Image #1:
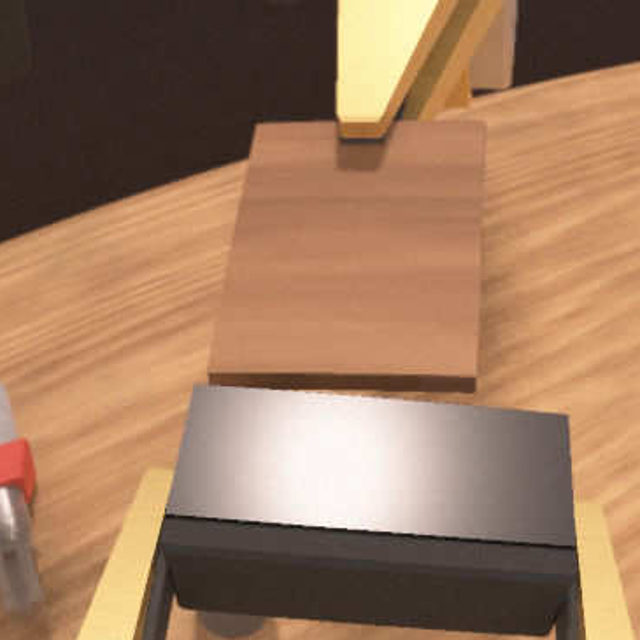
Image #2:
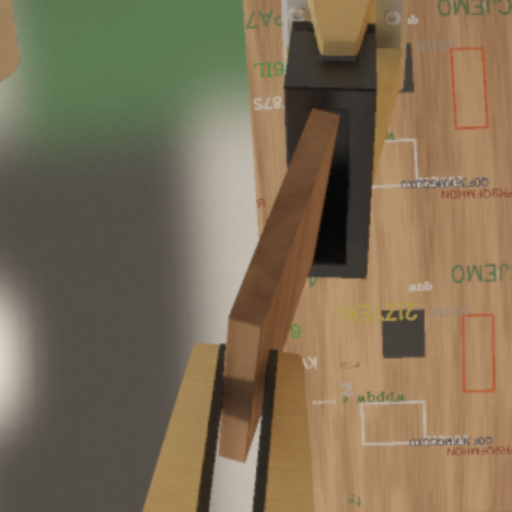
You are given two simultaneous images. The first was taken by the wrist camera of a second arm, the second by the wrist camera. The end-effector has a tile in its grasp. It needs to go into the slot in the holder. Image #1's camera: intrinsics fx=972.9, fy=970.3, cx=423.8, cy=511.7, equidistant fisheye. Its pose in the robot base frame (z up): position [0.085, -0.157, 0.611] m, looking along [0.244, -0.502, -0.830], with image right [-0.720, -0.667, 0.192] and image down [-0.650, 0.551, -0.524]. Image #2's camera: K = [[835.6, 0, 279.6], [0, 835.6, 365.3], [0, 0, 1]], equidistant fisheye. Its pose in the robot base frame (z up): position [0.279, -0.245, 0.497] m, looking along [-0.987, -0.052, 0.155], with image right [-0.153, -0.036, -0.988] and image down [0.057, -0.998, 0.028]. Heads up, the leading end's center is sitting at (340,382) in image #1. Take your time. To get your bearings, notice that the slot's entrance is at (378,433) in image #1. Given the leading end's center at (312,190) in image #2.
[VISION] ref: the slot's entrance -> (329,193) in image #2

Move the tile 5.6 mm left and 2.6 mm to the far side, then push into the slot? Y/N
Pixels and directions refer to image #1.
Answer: No. That move goes the wrong way. Tilt the tile's back end 10° to the far side, pivoting on its leading end. Twist it 8° counterclockwise, as seen from its back end. Move the tile 5.6 mm right and 2.6 mm to the far side. Then push it straight in.
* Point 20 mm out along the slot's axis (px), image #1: (388,321)
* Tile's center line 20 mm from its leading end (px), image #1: (354,260)
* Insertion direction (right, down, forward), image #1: [-0.04, 0.84, -0.54]
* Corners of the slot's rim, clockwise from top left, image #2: (309,109), (350,110), (345,264), (311,263)
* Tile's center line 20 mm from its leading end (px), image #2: (283,270)
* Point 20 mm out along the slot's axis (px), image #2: (325,270)
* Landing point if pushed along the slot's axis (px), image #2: (314,169)
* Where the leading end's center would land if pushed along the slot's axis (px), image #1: (336,417)
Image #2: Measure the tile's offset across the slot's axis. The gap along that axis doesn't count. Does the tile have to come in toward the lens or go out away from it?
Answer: out
